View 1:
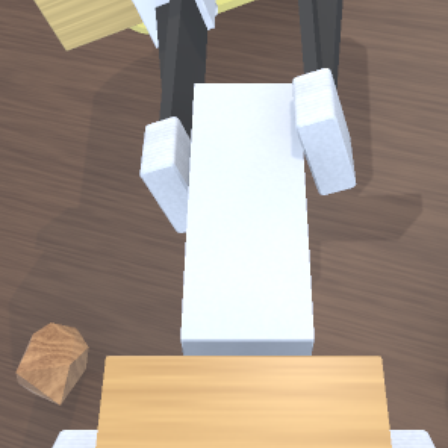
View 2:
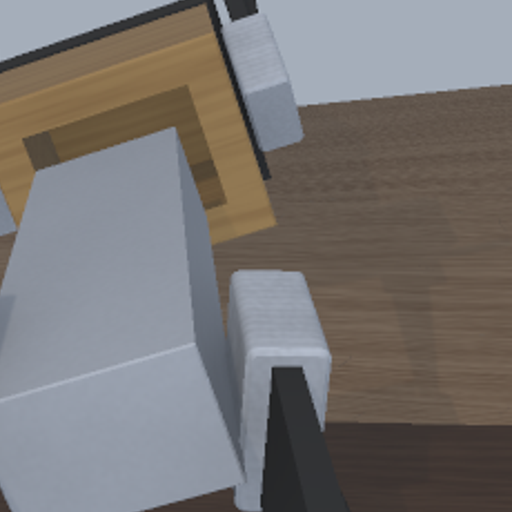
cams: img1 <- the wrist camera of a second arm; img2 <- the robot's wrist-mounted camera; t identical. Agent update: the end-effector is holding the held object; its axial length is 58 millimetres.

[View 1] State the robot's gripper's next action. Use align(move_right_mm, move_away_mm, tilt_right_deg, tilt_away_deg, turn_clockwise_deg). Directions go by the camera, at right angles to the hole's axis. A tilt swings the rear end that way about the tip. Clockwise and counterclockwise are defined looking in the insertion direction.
align(-0.6, -0.5, 0, 0, 0)

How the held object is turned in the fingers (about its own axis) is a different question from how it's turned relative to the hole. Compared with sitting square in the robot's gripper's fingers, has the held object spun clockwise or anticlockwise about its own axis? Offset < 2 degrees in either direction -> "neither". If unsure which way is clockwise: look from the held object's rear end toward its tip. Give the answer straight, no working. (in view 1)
Anticlockwise

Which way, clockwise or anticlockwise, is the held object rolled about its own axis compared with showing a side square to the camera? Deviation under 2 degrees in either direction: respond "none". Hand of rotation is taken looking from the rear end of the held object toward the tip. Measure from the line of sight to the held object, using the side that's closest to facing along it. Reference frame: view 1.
none
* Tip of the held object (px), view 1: (247, 362)
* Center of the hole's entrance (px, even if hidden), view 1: (243, 402)
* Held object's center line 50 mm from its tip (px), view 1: (246, 141)
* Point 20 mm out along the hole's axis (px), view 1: (243, 296)
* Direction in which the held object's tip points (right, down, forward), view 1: [0.00, 0.87, -0.49]
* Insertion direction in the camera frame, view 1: [0.00, 0.87, -0.49]
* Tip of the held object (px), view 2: (121, 194)
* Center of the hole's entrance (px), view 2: (125, 171)
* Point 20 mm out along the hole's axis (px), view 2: (122, 225)
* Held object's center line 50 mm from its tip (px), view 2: (109, 393)
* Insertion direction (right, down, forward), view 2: [0.04, -0.31, 0.95]
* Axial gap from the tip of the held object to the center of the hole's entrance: 7 mm
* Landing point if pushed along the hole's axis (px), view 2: (123, 175)
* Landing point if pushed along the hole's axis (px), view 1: (247, 404)
